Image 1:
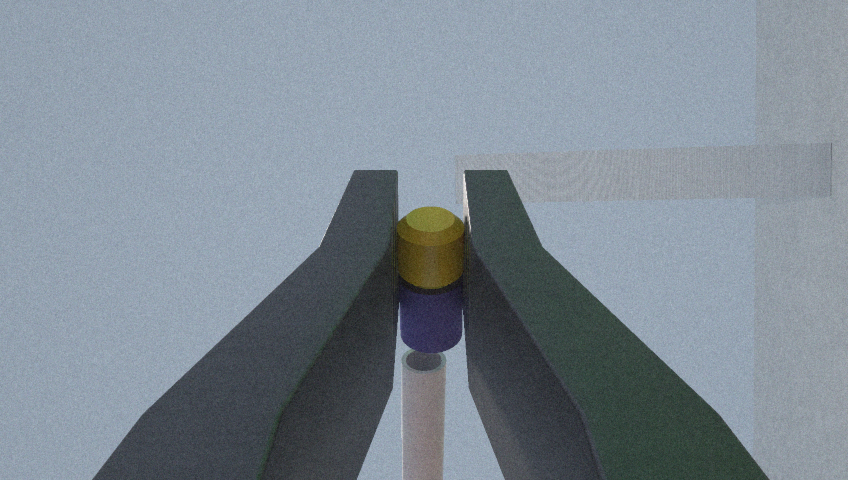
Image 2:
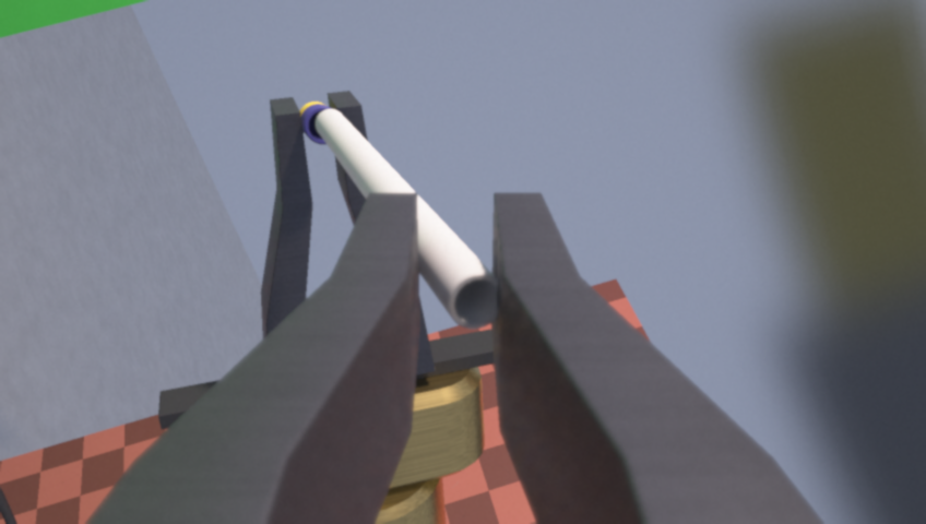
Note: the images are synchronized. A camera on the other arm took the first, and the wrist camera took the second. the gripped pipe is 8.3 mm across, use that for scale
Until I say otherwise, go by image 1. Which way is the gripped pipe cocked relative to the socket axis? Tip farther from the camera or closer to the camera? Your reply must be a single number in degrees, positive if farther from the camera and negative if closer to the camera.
5
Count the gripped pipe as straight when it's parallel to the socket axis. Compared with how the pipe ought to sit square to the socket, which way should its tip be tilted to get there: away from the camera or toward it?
Toward it
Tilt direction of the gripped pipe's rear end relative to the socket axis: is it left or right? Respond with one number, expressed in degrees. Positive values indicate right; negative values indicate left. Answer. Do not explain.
-1
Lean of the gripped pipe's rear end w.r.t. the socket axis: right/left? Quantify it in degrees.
1° left
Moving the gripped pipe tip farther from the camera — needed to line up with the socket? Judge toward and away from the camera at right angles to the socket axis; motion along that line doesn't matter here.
No
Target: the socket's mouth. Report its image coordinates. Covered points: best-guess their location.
(431, 334)
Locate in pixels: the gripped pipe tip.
(423, 359)
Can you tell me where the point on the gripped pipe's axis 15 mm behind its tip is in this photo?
(423, 423)
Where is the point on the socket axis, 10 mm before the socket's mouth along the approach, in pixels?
(431, 376)
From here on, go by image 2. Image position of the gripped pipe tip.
(330, 123)
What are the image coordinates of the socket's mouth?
(323, 125)
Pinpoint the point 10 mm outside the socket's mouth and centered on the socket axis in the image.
(327, 129)
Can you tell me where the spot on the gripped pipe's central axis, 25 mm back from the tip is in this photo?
(344, 141)
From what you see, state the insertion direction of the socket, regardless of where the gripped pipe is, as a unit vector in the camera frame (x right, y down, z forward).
[-0.27, -0.25, 0.93]
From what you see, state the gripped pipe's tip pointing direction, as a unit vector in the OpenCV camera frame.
[-0.30, -0.33, 0.90]
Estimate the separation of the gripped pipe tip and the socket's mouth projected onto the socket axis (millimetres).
6.9
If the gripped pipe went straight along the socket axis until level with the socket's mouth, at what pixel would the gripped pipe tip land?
(327, 121)
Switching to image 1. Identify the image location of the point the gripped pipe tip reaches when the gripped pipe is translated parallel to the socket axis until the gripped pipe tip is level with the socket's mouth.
(423, 330)
